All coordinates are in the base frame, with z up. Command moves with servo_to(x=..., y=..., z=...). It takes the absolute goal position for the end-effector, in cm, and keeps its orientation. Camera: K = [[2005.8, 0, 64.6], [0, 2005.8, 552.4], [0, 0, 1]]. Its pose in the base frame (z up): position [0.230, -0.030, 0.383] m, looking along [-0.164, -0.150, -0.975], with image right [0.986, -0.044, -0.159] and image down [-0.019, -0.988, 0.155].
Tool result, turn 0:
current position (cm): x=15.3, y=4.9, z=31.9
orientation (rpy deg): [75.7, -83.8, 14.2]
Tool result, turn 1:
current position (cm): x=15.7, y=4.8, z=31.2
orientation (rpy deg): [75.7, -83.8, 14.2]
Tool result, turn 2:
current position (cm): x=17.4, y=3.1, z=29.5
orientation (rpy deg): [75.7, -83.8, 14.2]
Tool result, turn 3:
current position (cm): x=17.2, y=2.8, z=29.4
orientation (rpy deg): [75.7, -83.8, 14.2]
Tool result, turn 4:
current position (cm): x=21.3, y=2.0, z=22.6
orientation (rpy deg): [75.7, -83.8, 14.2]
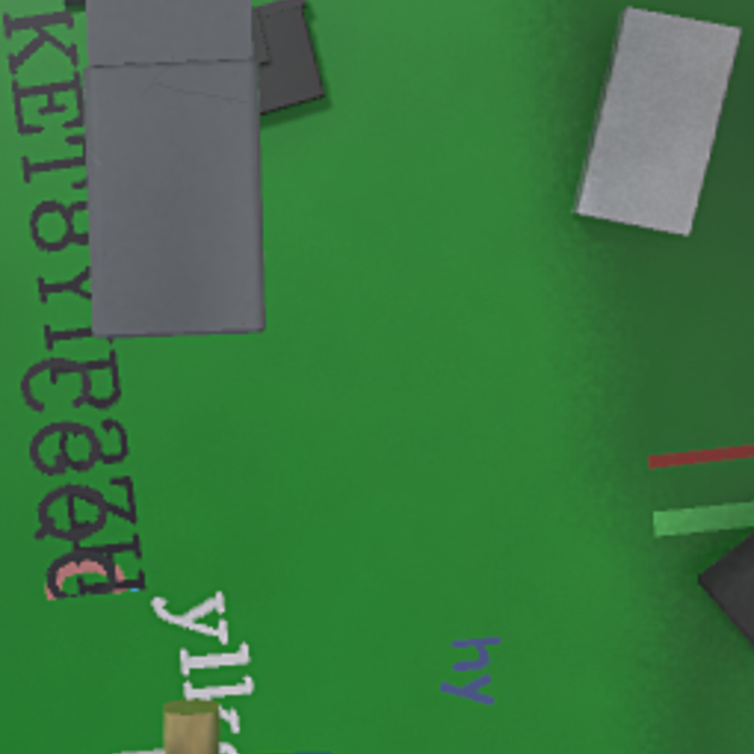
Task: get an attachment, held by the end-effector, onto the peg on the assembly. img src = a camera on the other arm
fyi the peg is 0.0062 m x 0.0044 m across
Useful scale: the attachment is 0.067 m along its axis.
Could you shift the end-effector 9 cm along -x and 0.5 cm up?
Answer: servo_to(x=12.3, y=2.0, z=23.1)

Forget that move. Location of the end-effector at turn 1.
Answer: x=15.7, y=4.8, z=31.2

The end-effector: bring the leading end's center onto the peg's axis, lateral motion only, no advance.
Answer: servo_to(x=21.3, y=2.0, z=22.6)
